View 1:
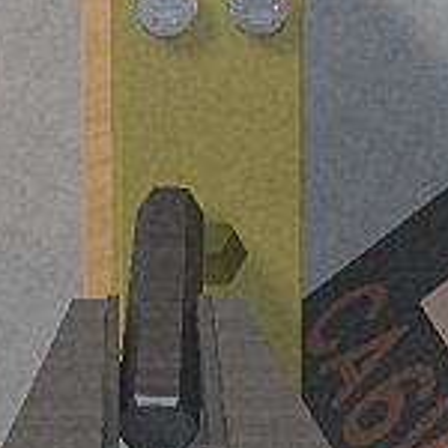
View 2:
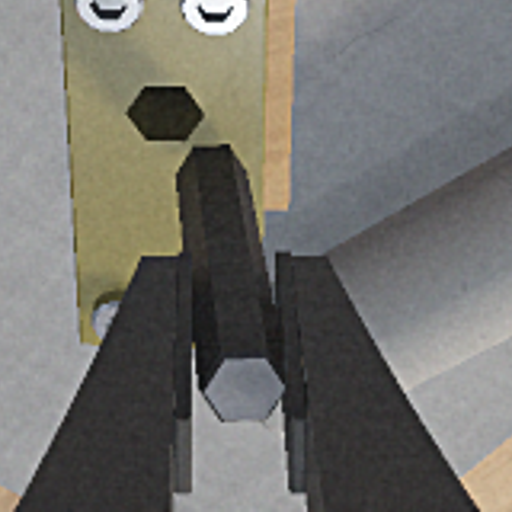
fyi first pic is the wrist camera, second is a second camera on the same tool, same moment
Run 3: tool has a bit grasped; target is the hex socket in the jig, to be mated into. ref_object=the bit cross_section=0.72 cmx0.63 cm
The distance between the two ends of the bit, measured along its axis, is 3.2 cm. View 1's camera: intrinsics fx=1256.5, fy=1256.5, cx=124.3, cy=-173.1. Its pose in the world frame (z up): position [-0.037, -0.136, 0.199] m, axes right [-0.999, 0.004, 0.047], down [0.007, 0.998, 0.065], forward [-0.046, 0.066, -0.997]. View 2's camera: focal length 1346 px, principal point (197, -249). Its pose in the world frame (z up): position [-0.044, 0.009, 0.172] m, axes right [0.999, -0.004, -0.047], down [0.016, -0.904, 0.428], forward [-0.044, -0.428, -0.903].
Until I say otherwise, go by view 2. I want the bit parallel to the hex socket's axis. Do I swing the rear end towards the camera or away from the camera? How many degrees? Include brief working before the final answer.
If it were straight, the bit would be seen about 43° from end-on
It's seen about 30° from end-on
Its rear end leans 43 - 30 = 13° towards the camera, so its tip points away from the camera
Answer: away, 13°
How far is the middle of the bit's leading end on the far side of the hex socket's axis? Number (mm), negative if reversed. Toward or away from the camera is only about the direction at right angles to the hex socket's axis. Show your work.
View 2: tip at (210, 171), hex socket at (165, 113)
View 1: tip at (170, 210), hex socket at (211, 254)
Let g be the gap along the axis, d the offset away from view 2's camera, and s the offset to the right in view 2
s ≈ 5.0 mm
In view 2 it looks 5.1 mm out along the axis: 0.65 g + 0.76 d - 0.02 s = 5.1
In view 1 it looks -5.4 mm out along the axis: 0.4 g - 0.87 d - 0.31 s = -5.4
Solving: g = 1.8 mm, d = 5.3 mm
Answer: 5.3
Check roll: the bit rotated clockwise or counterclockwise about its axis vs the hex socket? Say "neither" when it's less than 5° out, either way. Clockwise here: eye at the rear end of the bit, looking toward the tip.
neither
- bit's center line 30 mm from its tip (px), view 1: (157, 415)
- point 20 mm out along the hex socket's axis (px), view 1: (236, 341)
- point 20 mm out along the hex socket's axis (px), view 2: (149, 270)
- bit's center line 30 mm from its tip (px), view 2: (242, 373)
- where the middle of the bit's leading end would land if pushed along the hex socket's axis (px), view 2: (211, 158)
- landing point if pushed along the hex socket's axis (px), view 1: (169, 204)
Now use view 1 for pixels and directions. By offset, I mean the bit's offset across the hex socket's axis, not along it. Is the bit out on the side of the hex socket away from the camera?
No
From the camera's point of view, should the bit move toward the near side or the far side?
Toward the far side.
